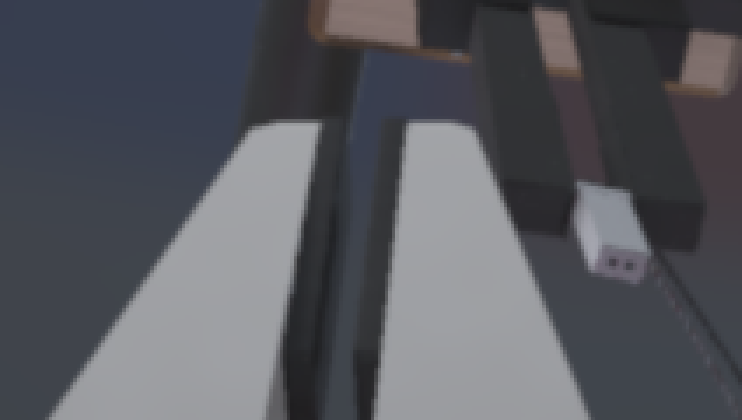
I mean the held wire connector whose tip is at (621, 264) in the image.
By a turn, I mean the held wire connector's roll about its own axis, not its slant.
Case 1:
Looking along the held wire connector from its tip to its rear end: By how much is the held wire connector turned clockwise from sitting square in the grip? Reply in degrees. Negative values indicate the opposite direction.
6
